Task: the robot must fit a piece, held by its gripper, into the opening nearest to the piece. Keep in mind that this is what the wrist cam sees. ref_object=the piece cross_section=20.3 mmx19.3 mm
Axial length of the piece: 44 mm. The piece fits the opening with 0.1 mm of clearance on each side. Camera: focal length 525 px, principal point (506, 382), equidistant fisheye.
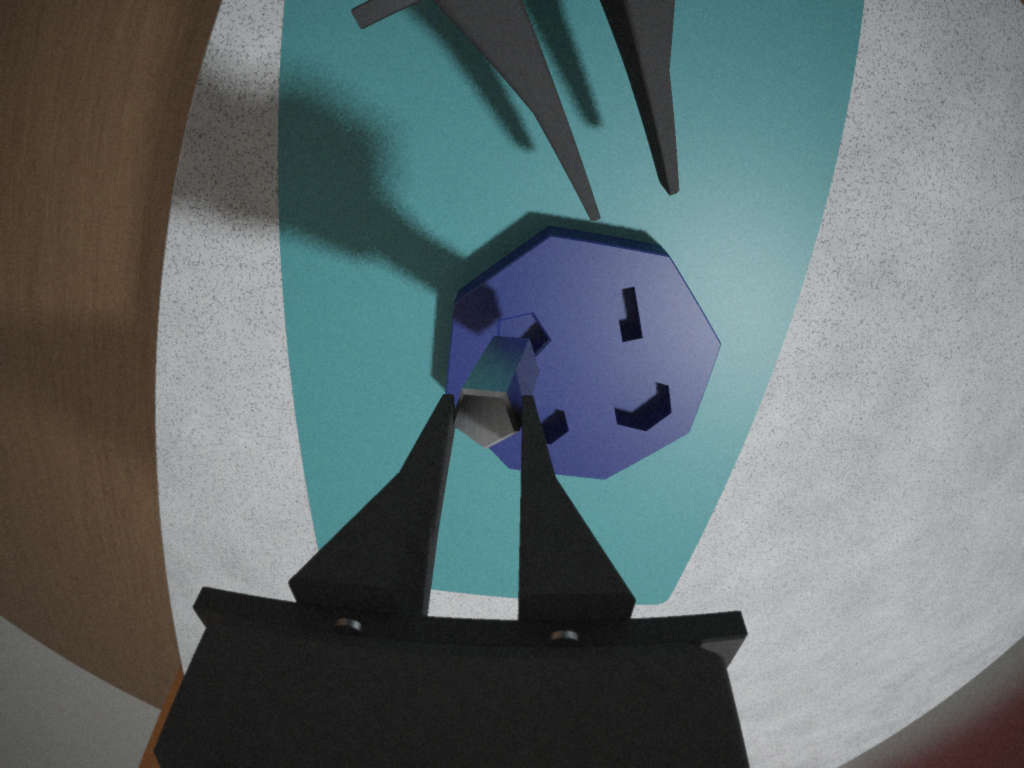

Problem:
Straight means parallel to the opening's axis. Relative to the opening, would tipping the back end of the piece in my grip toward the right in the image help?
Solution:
Yes
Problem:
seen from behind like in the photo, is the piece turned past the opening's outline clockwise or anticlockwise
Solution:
clockwise
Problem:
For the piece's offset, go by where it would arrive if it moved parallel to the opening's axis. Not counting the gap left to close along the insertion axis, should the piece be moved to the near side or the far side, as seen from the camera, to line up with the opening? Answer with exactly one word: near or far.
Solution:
far
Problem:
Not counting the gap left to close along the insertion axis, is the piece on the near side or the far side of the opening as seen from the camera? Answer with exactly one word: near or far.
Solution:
near
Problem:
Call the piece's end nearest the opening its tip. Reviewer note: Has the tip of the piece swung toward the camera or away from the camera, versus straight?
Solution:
The tip has swung 5° away from the camera.
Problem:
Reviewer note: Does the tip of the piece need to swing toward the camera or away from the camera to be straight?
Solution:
The tip needs to swing 5° toward the camera.
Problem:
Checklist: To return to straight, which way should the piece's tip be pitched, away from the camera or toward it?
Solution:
The tip should be pitched 5° toward the camera.
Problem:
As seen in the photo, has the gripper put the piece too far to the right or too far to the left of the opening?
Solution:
It has put it too far to the left.
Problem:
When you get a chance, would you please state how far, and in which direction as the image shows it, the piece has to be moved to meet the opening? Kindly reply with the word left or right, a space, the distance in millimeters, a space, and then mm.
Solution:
right 3 mm
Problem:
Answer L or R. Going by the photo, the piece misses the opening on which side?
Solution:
L
